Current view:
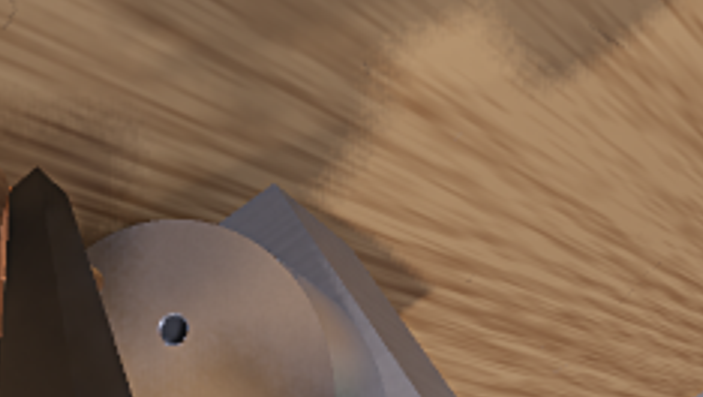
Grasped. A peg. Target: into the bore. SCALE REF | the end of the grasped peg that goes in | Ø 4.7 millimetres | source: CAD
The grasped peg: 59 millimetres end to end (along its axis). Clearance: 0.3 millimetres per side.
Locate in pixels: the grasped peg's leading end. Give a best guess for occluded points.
(91, 284)

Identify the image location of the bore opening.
(173, 329)

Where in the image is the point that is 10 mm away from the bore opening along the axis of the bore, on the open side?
(145, 315)

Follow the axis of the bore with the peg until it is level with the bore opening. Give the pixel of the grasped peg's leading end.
(165, 320)

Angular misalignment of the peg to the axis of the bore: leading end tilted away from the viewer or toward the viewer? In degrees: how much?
Can't tell exactly from this view: somewhere between 8 degrees toward and 42 degrees away. I'd look again from closer, or from another side.

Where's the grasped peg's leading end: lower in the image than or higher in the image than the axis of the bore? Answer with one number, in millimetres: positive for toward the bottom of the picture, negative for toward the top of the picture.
-1

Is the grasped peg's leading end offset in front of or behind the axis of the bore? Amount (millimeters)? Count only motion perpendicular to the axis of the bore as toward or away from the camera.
Behind, 2 mm

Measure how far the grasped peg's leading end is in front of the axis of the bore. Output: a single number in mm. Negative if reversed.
-2

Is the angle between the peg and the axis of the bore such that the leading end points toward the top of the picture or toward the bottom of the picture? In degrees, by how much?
Unclear from this view: probably between 7 degrees up and 43 degrees down. A closer look or another angle would help.

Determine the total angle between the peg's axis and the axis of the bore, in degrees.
6 degrees

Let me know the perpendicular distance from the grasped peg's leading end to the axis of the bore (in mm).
2 mm
